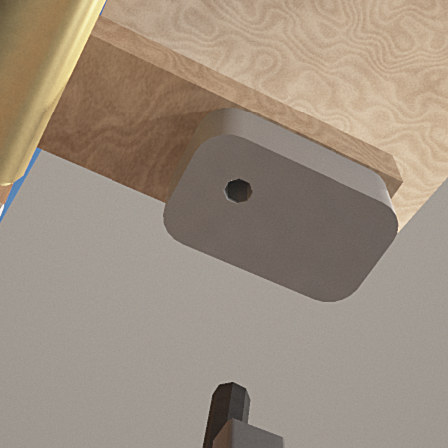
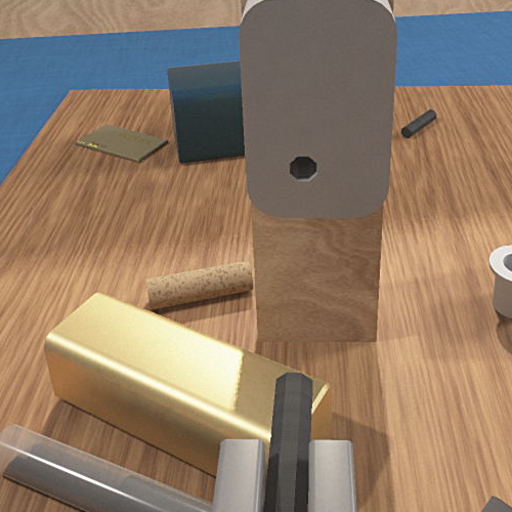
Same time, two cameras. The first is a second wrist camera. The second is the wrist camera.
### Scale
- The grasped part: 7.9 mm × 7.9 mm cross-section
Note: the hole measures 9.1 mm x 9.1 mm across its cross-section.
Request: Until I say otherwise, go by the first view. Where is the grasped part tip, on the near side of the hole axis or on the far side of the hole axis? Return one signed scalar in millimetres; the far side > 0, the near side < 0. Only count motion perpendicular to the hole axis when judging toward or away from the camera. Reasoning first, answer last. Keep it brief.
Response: The first view: tip at (231, 396), hole at (238, 191)
The second view: tip at (294, 382), hole at (303, 168)
Let g be the gap along the axis, d the offset away from the first view's camera, and s the offset to the right in the first view
s ≈ 0.0 mm
In the first view it looks 45.5 mm out along the axis: 0.52 g + 0.86 d = 45.5
In the second view it looks 46.1 mm out along the axis: 0.51 g - 0.39 d - 0.77 s = 46.1
Solving: g = 89.5 mm, d = -1.2 mm
Answer: -1.2
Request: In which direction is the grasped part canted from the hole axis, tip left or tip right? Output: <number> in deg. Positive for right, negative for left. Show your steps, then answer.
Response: Tip at (231, 396)
10 mm back along its center line: (226, 430)
If it were straight, that would be at (230, 434)
The difference has a component of 4.1 px left
At about 4.78 px/mm, that's 4.1 / 4.78 = 0.9 mm
Its rear end leans asin(0.9 / 10) = 5° that way, so its tip points right
Answer: +5
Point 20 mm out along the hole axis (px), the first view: (237, 224)
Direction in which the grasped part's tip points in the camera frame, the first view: [0.10, -0.36, 0.93]
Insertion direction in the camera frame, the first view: [0.01, -0.44, 0.90]
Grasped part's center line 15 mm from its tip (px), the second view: (290, 448)
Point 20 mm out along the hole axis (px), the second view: (302, 201)
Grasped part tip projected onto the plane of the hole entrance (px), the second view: (299, 170)
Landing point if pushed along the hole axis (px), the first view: (238, 188)
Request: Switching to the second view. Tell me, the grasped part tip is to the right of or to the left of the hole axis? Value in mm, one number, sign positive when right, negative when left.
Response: -1.2
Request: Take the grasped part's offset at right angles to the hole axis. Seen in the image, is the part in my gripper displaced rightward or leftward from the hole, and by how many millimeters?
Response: Leftward, 1.2 mm
